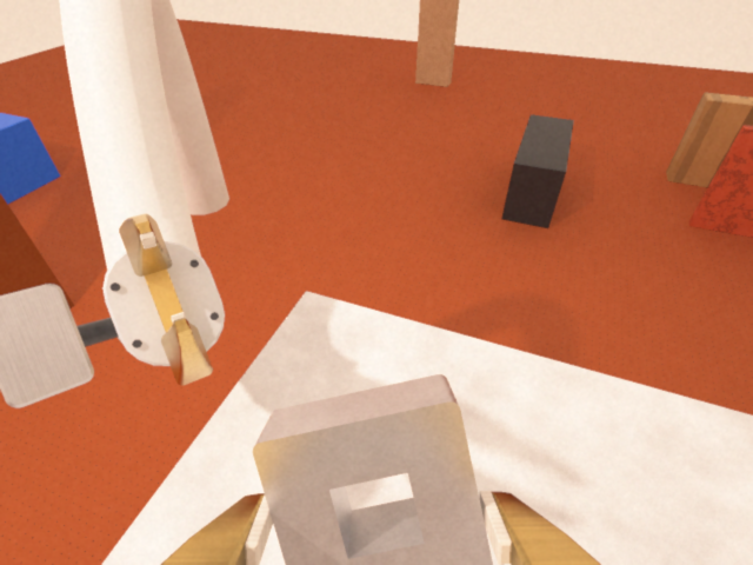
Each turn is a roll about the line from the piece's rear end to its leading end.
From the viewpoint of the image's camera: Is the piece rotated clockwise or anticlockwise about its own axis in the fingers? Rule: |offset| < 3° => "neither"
Anticlockwise

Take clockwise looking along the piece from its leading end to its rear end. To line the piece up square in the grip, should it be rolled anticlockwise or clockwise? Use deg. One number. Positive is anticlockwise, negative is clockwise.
12

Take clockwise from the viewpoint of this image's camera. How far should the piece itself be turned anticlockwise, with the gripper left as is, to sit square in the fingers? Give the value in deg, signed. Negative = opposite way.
-12
